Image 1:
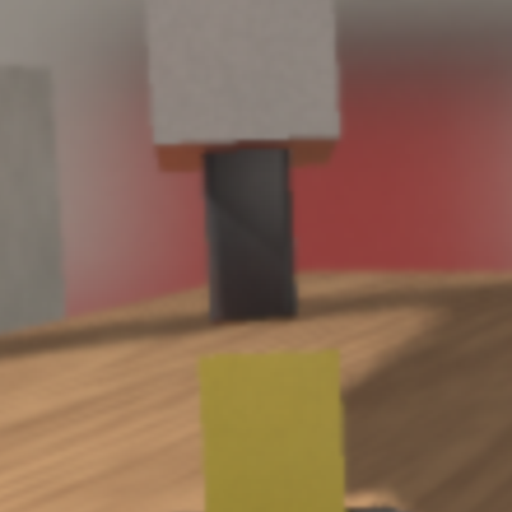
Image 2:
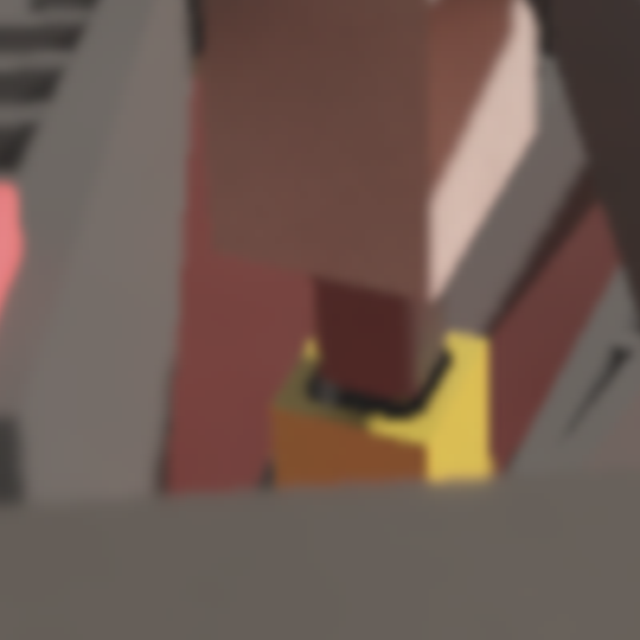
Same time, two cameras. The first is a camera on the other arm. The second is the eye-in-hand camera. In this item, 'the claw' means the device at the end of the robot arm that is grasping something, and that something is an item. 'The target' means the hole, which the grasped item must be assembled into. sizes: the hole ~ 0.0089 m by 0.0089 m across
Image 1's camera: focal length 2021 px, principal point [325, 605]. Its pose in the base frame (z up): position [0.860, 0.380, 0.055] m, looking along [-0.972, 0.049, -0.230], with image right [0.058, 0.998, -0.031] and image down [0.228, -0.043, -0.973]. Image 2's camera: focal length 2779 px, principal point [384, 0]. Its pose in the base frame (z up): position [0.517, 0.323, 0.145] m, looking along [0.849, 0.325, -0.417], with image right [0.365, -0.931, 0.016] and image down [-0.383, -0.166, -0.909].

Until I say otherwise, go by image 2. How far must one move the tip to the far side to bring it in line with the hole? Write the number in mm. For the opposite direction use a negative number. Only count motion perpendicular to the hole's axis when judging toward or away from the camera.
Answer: 2.0

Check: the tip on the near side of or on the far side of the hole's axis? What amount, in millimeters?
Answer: 2.0 mm to the near side

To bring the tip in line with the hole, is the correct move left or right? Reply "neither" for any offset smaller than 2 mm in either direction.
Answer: neither

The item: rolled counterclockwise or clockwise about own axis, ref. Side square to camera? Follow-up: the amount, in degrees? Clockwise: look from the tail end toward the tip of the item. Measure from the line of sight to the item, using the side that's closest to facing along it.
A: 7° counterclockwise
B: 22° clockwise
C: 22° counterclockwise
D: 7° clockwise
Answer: B
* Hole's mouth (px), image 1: [266, 354]
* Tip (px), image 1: [253, 322]
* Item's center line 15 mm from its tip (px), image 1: [245, 154]
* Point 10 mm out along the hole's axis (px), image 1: [261, 241]
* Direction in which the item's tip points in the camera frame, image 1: [0.05, 0.99, 0.10]
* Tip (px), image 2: [382, 359]
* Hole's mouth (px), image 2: [379, 373]
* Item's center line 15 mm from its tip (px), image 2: [377, 189]
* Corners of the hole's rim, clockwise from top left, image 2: [346, 324], [458, 349], [415, 424], [299, 397]
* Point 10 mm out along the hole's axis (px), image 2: [375, 264]
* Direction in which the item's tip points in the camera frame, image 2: [0.02, 0.85, 0.53]
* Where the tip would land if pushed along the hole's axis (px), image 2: [383, 391]
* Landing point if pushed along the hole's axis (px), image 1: [255, 355]

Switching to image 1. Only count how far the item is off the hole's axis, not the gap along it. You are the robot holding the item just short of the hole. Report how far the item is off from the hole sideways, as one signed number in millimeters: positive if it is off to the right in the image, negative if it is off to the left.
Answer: -1.0 mm

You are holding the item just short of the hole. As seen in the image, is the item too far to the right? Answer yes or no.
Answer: No
